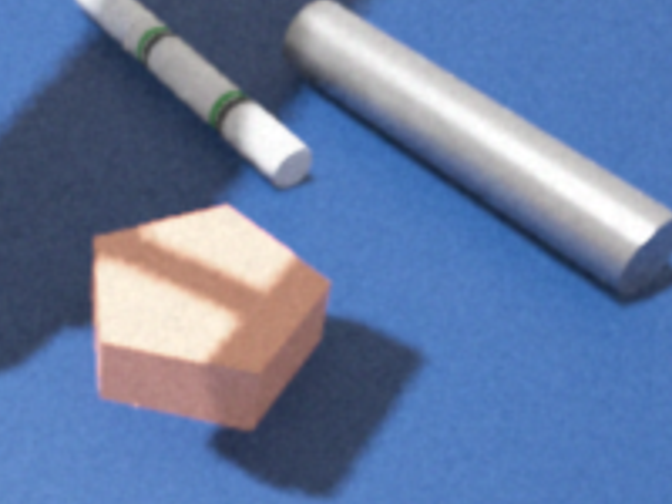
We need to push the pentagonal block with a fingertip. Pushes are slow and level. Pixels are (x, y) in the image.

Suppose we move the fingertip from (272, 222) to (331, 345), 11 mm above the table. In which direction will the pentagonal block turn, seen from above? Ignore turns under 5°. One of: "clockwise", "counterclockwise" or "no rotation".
clockwise
